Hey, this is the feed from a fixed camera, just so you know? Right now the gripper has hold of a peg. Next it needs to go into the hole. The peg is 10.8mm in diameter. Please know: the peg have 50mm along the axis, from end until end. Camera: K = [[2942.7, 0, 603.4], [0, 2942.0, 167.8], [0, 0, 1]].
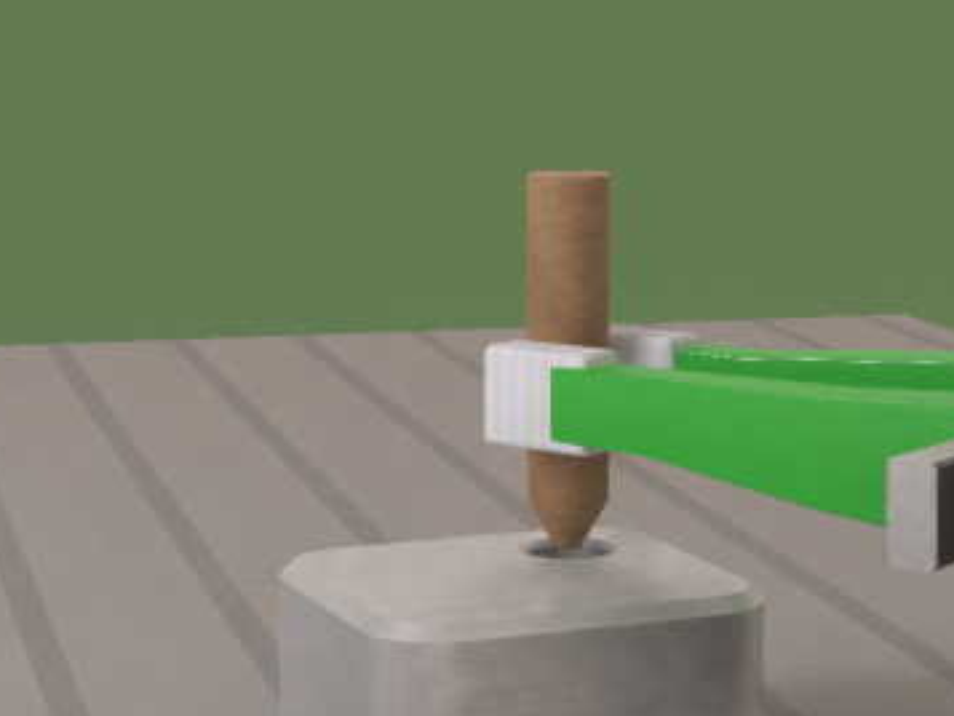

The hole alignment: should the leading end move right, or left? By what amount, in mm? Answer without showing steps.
0.0 mm
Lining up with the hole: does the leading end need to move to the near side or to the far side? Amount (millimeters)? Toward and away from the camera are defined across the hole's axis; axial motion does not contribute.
0.2 mm to the near side
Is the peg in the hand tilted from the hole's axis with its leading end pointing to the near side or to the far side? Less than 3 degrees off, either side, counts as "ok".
ok
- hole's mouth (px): (568, 548)
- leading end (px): (567, 546)
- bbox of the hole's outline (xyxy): [525, 539, 610, 557]
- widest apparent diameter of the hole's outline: 86 px
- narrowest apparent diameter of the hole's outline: 18 px
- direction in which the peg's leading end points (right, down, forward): [0.00, 1.00, 0.08]
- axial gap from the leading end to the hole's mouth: 0.1 mm
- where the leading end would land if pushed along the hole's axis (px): (567, 547)
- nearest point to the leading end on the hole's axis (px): (568, 546)
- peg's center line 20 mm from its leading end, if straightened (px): (568, 397)
